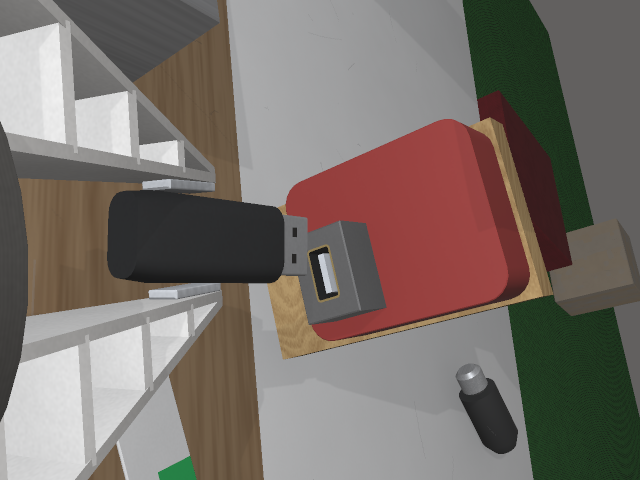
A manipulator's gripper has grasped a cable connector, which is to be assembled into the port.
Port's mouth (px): (323, 273)
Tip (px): (297, 246)
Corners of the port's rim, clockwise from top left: (308, 252), (327, 245), (338, 295), (319, 300)
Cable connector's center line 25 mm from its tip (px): (222, 241)
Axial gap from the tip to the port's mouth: 0.0248 m
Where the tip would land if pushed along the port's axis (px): (349, 248)
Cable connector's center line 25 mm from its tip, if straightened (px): (230, 244)
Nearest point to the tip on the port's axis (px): (269, 274)

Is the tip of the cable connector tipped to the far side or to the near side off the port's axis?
Near side

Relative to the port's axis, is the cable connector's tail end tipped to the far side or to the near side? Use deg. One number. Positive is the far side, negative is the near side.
6

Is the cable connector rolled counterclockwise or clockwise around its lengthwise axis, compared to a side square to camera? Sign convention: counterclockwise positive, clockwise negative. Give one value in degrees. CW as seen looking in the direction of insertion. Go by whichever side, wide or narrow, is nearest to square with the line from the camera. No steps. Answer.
5

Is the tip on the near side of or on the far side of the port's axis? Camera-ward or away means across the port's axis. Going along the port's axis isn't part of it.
Near side

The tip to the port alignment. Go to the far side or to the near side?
Far side

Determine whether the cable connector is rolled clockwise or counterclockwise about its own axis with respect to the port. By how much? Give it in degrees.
15 degrees clockwise

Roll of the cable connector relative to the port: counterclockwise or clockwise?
Clockwise

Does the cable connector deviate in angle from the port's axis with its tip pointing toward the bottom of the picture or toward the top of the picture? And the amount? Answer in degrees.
1 degree down

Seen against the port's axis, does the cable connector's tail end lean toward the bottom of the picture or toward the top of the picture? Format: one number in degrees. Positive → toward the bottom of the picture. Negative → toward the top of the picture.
-1
